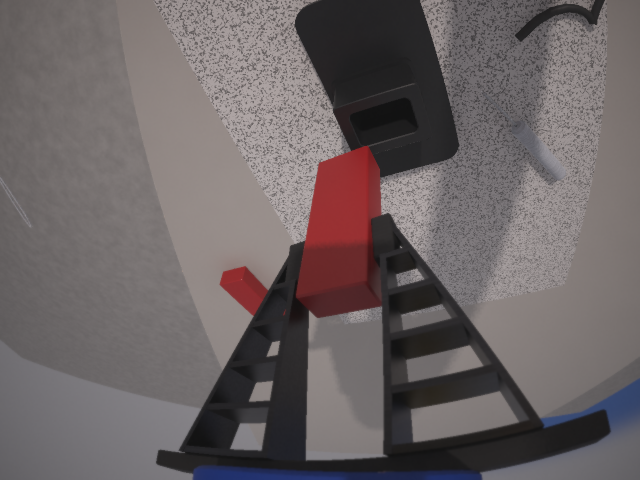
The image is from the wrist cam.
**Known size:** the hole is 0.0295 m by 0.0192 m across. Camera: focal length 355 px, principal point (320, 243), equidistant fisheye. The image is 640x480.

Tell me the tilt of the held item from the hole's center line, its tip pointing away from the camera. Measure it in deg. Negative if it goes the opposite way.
0
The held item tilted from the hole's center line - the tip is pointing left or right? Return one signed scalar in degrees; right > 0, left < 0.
2
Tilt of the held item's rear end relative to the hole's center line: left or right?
left
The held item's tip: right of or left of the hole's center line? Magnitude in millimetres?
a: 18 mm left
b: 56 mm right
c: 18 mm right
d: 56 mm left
a
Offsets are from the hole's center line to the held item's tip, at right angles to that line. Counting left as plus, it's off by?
18 mm
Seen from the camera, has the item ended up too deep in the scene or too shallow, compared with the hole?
Too deep
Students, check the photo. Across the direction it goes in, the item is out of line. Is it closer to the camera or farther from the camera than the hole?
Farther
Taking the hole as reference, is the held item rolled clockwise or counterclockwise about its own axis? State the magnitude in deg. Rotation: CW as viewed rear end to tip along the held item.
counterclockwise, 4°
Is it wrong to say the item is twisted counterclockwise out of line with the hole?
No
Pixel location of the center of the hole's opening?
(384, 123)
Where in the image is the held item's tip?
(349, 165)
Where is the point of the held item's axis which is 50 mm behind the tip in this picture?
(343, 243)
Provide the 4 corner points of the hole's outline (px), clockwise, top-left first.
(347, 115), (408, 97), (419, 131), (362, 147)
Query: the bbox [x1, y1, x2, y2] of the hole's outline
[347, 97, 419, 147]
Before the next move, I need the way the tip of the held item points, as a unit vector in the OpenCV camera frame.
[0.10, -0.75, 0.65]
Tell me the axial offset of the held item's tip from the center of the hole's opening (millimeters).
9 mm
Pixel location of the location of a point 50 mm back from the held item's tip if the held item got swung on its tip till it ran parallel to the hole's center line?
(348, 242)
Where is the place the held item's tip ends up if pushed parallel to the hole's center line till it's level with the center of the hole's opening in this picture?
(349, 155)
